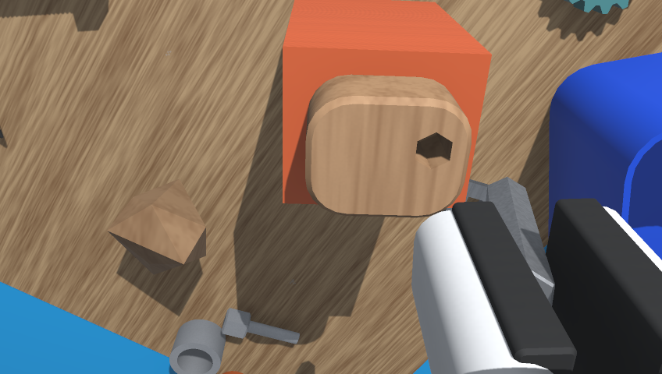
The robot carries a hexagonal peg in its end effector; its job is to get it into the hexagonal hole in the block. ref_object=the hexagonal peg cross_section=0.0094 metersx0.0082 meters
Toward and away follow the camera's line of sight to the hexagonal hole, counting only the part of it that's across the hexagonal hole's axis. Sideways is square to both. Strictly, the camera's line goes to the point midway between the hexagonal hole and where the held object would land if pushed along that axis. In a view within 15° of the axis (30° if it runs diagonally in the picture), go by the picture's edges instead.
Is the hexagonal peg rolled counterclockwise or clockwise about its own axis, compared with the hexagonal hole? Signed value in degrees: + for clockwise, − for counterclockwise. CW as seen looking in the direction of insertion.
-4
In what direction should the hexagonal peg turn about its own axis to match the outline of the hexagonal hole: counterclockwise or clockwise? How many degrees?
4 degrees clockwise
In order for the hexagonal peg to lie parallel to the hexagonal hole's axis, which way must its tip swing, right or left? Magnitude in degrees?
8 degrees left
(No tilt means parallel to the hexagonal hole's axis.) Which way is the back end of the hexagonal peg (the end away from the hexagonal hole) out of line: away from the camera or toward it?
Toward it
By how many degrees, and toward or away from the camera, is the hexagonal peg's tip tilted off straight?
14 degrees, away from the camera.
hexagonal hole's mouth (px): [433, 151]
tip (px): [505, 195]
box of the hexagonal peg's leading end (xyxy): [485, 177, 524, 214]
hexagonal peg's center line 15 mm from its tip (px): [510, 221]
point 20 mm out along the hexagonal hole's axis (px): [449, 185]
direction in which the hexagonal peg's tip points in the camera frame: [0.22, -0.34, 0.92]
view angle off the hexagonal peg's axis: 21 degrees
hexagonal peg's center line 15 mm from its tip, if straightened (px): [527, 231]
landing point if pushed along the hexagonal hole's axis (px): [475, 148]
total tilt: 16 degrees
